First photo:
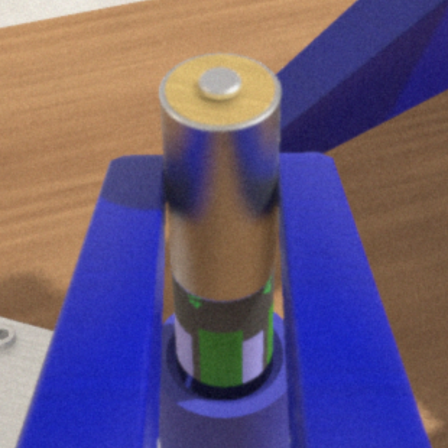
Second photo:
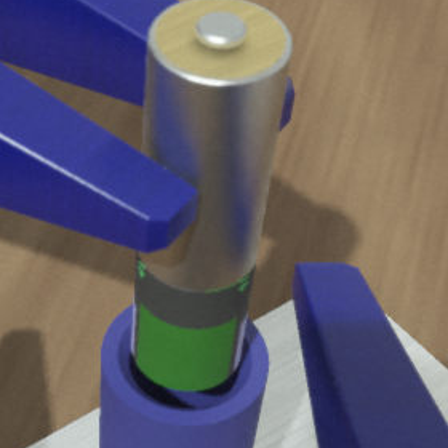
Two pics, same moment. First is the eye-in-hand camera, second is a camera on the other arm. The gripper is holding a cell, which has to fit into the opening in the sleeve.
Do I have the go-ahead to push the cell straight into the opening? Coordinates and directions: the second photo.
Yes. It's lined up and straight, so slide it straight in.
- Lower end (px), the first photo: [224, 347]
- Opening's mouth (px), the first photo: [224, 353]
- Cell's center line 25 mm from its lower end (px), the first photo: [222, 233]
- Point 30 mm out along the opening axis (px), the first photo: [222, 215]
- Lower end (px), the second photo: [185, 348]
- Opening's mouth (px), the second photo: [184, 355]
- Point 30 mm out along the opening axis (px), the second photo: [203, 192]
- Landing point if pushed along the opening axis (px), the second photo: [184, 355]
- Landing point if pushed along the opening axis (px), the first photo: [224, 353]
